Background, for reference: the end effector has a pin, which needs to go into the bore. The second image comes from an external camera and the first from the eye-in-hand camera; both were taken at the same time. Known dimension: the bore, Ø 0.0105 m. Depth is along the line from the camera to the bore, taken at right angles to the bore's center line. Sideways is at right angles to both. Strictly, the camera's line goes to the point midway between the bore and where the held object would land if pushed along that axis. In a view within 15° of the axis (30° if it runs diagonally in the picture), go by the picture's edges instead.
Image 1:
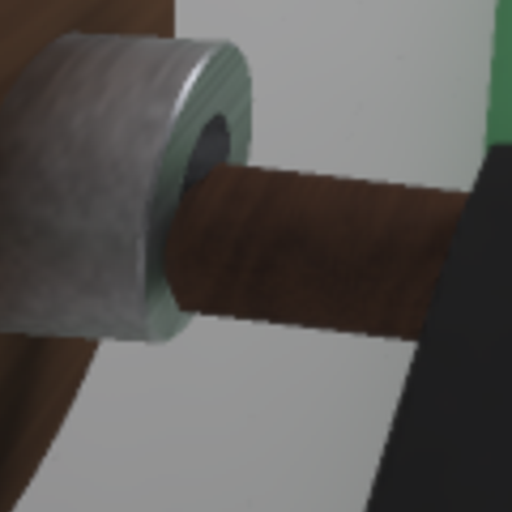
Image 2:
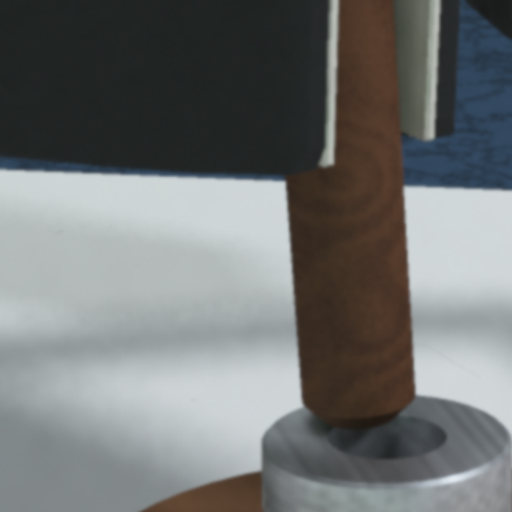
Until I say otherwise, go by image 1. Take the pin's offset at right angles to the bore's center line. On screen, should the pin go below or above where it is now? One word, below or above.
above

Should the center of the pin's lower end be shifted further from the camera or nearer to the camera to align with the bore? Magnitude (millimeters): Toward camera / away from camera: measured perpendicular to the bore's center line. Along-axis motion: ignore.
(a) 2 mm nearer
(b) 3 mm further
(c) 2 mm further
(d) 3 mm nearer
b

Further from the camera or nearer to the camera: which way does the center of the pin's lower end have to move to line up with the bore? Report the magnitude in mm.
3 mm further

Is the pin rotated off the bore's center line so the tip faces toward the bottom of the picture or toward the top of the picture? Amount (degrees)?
3° up

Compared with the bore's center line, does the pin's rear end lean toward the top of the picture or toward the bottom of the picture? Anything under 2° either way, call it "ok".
Down
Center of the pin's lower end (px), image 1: (182,232)
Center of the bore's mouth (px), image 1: (205,182)
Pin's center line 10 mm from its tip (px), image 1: (301,247)
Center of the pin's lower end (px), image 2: (360,415)
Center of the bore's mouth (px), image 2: (387,436)
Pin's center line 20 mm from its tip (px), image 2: (345,200)
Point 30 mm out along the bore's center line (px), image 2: (384,103)
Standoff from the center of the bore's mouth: 0 mm
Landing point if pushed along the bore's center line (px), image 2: (360,419)
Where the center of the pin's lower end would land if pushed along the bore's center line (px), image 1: (179,232)

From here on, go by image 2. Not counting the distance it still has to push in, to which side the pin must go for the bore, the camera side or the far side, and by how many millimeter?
To the camera side, 4 mm.

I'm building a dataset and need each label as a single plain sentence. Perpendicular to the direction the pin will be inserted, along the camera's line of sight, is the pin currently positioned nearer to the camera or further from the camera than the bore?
It is positioned further from the camera.
